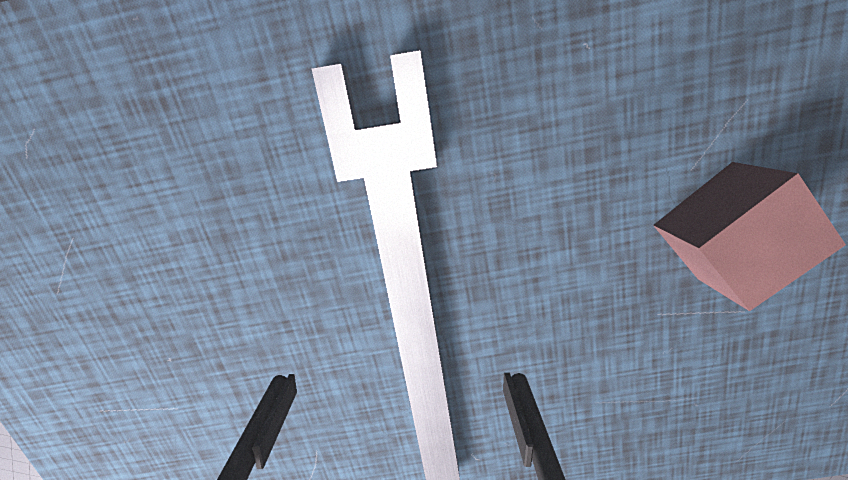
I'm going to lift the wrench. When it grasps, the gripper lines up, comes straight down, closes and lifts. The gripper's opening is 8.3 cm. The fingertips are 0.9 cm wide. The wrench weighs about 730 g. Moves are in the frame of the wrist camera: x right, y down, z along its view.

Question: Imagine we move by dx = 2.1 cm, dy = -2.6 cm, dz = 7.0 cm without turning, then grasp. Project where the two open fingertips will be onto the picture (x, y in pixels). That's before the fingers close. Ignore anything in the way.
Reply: (373, 293) and (514, 292)

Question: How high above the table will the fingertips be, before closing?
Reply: 0.3 cm

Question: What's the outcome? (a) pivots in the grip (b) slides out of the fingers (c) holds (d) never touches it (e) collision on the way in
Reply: c
